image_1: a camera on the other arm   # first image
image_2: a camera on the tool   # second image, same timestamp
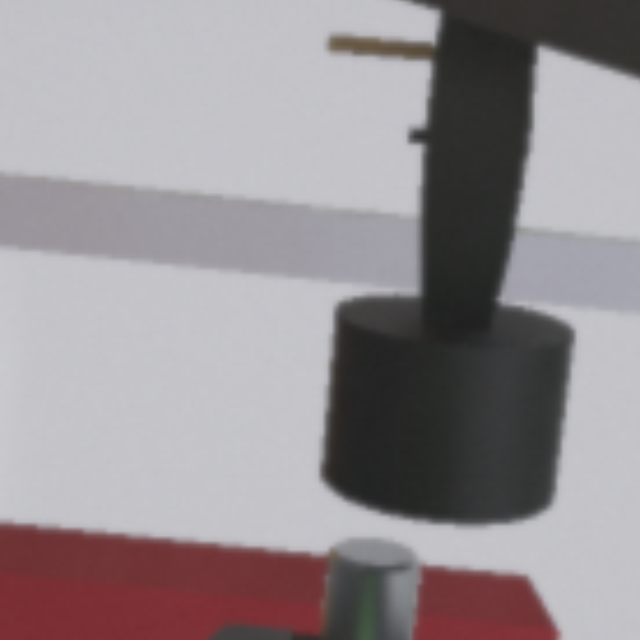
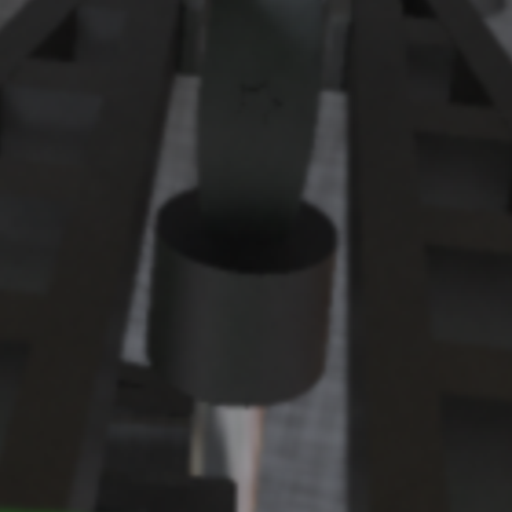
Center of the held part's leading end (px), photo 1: [436, 488]
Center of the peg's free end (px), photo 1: [374, 551]
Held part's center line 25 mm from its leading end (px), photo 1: [477, 111]
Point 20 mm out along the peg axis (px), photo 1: [404, 258]
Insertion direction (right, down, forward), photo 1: [-0.09, 0.96, 0.25]
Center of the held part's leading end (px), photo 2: [234, 354]
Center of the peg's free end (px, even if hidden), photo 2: [231, 381]
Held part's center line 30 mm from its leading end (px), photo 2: [266, 16]
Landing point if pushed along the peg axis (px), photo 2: [229, 406]
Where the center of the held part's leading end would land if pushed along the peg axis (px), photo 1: [429, 556]

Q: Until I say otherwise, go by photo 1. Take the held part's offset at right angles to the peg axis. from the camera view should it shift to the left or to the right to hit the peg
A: to the left

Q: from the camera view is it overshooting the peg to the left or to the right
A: to the right

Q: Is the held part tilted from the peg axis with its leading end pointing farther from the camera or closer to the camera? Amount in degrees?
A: 0°

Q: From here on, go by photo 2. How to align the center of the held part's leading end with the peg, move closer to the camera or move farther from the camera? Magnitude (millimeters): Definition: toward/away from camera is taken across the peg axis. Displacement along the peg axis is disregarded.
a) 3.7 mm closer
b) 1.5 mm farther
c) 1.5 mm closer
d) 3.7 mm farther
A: d

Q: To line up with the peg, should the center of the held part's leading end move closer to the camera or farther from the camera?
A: Farther
